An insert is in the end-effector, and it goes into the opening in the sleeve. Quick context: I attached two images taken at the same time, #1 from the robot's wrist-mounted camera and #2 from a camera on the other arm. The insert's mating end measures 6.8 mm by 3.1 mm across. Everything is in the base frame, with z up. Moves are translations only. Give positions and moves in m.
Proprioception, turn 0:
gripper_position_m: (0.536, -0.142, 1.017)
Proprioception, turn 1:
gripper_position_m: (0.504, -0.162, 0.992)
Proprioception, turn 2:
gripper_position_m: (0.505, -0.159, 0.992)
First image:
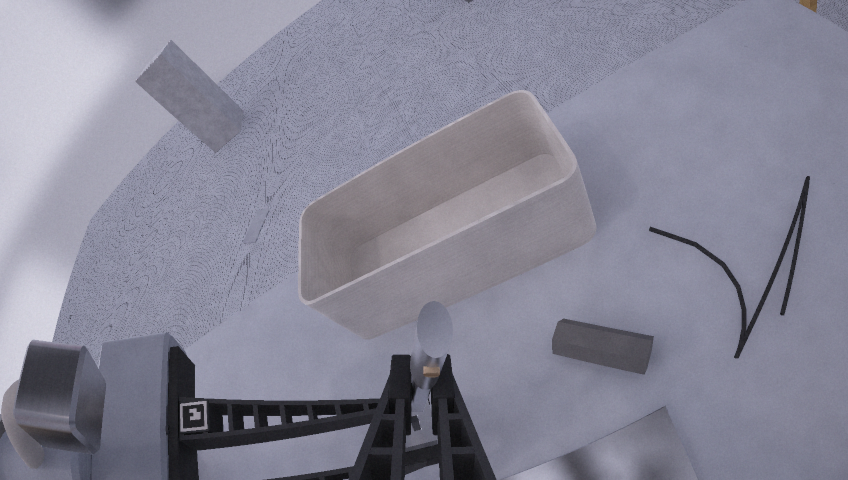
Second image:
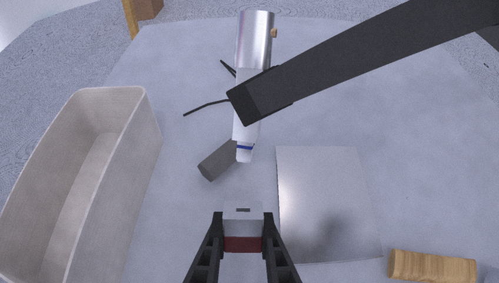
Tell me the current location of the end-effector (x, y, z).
(0.505, -0.159, 0.992)
